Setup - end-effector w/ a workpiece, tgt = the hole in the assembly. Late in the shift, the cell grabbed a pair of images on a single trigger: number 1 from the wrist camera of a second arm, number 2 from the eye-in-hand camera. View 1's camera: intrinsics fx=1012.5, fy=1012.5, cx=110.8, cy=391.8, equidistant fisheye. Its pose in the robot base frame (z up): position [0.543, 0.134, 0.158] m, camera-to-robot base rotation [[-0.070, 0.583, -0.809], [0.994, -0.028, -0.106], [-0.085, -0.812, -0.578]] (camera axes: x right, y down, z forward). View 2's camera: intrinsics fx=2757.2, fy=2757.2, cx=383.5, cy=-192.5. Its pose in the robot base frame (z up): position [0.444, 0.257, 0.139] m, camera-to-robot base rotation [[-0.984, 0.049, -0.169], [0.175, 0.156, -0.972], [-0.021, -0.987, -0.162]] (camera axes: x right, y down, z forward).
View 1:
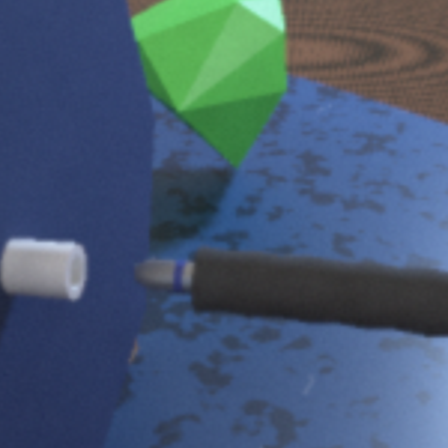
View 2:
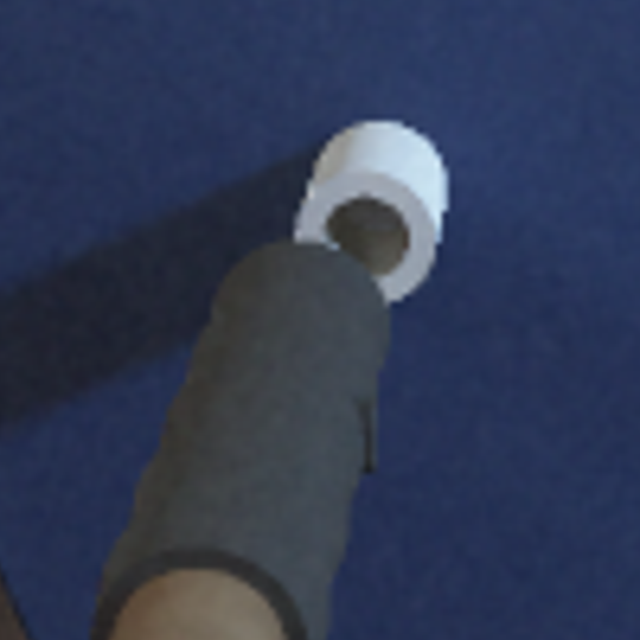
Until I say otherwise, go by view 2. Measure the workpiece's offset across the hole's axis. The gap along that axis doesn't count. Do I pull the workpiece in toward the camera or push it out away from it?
Push it out away from the camera, 1.0 mm.

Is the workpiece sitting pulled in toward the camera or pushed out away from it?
Pulled in toward the camera, 1.0 mm.
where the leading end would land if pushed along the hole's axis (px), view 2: [336, 211]
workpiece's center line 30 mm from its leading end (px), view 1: [362, 295]
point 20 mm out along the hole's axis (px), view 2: [329, 373]
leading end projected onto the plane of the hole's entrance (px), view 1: [70, 267]
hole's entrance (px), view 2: [365, 238]
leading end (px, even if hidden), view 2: [318, 267]
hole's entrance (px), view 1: [76, 272]
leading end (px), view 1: [136, 273]
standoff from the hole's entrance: 9.4 mm
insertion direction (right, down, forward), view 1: [-0.94, -0.12, 0.31]
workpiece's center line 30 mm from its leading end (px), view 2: [242, 512]

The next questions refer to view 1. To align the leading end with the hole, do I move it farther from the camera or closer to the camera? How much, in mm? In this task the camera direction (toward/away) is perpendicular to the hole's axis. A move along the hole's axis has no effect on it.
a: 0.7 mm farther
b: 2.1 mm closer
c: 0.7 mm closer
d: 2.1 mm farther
d
